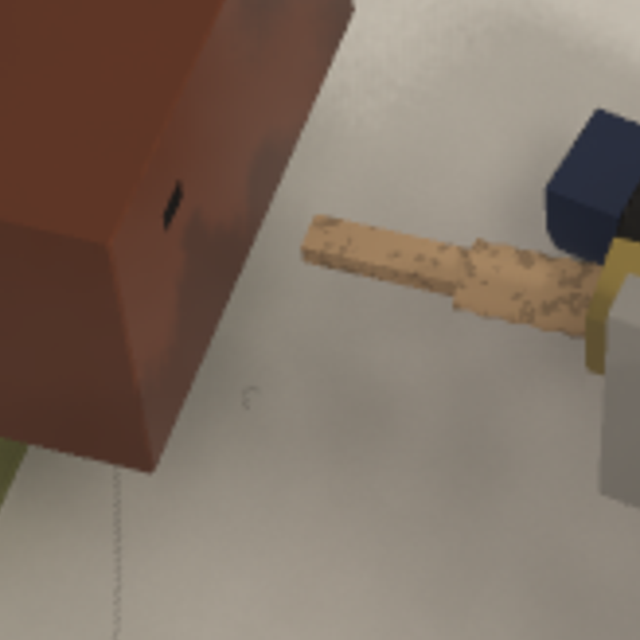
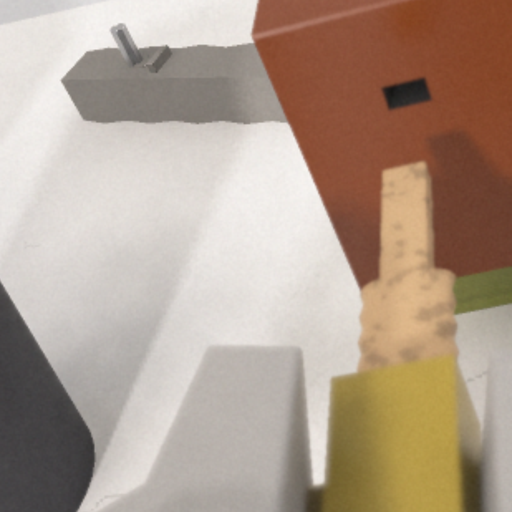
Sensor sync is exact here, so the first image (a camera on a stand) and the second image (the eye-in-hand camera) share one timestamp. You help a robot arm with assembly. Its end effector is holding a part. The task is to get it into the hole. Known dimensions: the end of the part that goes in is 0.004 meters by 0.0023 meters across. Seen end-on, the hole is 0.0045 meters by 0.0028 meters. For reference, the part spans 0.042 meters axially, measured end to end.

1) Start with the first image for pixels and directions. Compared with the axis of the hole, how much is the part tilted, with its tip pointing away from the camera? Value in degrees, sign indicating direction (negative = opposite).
0

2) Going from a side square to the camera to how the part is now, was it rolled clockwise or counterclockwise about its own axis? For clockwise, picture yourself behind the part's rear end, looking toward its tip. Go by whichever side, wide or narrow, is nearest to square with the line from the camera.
Clockwise

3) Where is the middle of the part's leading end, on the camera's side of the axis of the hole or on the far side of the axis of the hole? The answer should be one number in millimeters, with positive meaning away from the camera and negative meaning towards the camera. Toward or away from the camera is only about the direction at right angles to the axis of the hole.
0.1
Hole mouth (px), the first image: (172, 205)
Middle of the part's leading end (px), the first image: (308, 237)
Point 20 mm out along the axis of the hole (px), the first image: (381, 253)
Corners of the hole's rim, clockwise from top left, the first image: (179, 177), (183, 196), (165, 234), (162, 215)
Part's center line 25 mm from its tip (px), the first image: (575, 298)
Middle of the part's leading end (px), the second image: (407, 175)
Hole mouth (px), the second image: (406, 94)
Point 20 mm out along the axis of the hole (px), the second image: (406, 222)
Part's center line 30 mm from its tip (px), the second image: (407, 430)
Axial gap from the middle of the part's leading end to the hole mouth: 13.1 mm
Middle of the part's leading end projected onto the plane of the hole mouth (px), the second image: (407, 95)
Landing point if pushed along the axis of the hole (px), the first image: (173, 206)
